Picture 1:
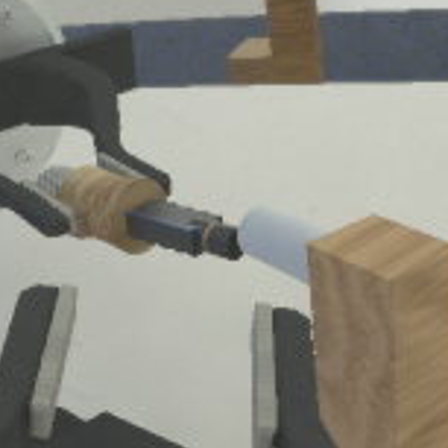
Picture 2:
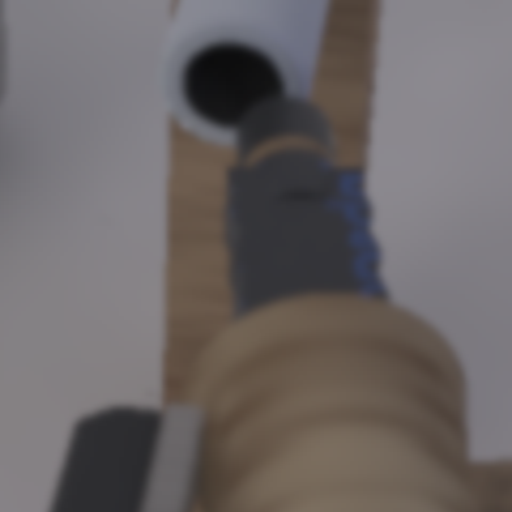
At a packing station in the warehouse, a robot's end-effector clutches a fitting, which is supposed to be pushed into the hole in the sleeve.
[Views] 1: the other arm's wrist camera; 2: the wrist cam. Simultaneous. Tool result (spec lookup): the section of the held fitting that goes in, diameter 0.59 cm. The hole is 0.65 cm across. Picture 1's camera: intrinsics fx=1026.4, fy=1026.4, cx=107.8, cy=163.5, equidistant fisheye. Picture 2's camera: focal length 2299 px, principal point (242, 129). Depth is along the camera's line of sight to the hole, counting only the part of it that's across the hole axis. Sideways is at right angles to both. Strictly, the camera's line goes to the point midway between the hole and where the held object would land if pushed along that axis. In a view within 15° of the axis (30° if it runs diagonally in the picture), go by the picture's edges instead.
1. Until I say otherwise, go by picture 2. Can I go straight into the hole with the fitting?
No. Tilt the fitting's tail end 11 degrees to the left, pivoting on its tip. Shift the fitting 3.7 mm to the left and 1.5 mm toward the viewer. Then guide it straight in.
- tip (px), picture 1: (237, 244)
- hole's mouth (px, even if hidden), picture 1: (257, 230)
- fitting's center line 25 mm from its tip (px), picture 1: (140, 217)
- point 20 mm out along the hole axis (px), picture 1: (193, 201)
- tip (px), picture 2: (283, 134)
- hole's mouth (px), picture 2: (232, 86)
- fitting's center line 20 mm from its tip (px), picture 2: (314, 344)
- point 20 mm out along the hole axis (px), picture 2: (183, 282)
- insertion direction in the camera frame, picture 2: [0.13, -0.54, 0.83]
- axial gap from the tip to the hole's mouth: 1.6 mm
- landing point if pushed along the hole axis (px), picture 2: (286, 120)
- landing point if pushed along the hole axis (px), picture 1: (243, 247)
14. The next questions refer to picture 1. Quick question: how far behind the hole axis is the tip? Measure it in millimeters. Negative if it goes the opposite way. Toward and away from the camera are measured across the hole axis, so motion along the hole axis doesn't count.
-1.3
